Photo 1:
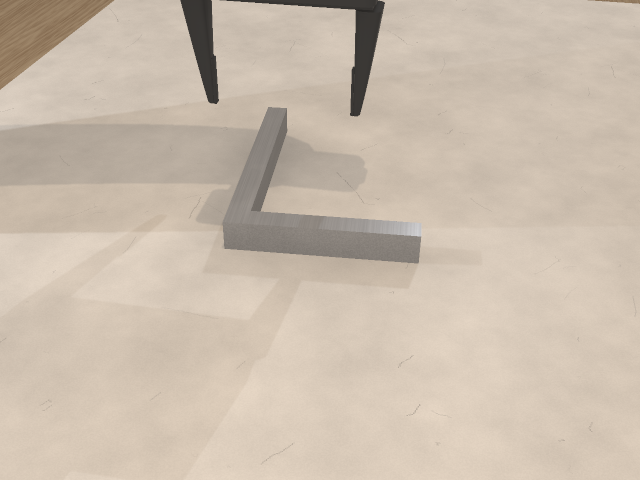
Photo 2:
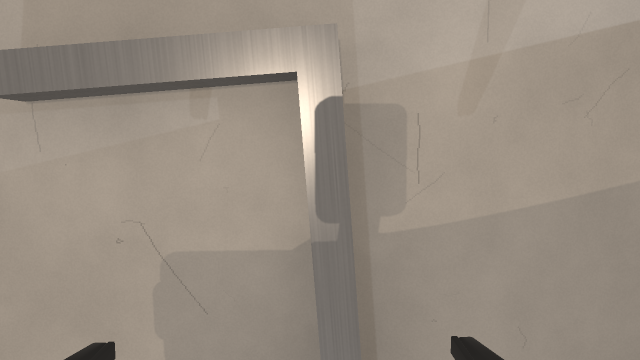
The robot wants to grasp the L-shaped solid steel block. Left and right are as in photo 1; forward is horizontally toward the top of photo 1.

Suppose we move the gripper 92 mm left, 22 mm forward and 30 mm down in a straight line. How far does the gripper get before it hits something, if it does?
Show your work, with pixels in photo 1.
Path of the gripper's tip: (283, 108) to (159, 131)
Height above the table: 53 mm to 24 mm
Nothing is in the way.
Answer: All the way
